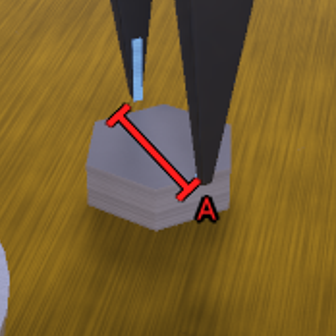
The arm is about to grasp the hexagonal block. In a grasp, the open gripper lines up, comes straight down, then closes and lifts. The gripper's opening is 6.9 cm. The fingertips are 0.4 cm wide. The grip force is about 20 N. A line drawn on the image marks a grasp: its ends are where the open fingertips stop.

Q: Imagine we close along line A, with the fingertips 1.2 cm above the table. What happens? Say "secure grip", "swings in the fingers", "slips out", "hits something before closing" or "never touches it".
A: hits something before closing
